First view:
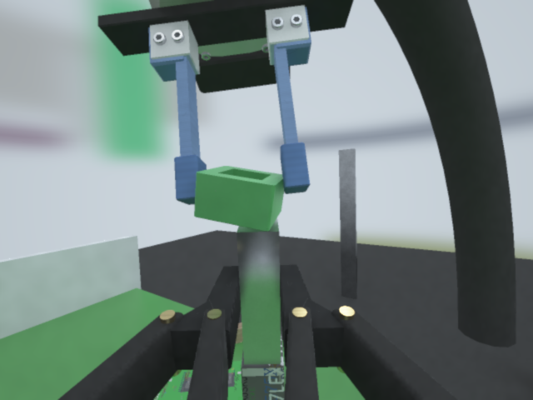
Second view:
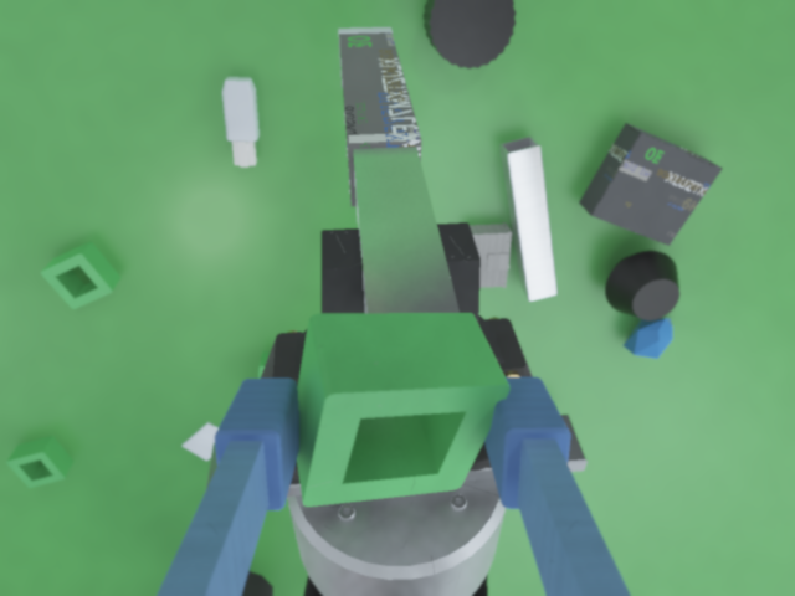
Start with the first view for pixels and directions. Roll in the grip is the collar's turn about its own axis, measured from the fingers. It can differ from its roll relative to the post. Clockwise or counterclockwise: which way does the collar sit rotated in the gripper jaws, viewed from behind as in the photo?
Clockwise
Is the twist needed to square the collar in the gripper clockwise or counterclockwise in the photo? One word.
counterclockwise
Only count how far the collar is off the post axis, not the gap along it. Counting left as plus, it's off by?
6.9 mm
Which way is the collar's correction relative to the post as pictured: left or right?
Right
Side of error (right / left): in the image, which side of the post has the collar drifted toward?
Left
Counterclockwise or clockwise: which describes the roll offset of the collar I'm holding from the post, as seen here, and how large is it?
Clockwise, 13°.
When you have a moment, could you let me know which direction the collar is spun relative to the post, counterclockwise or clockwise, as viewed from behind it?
Clockwise
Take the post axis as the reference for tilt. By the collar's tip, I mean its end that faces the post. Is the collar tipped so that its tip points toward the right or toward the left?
Its tip points toward the left.
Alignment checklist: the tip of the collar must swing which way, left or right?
right
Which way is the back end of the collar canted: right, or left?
It's canted right.
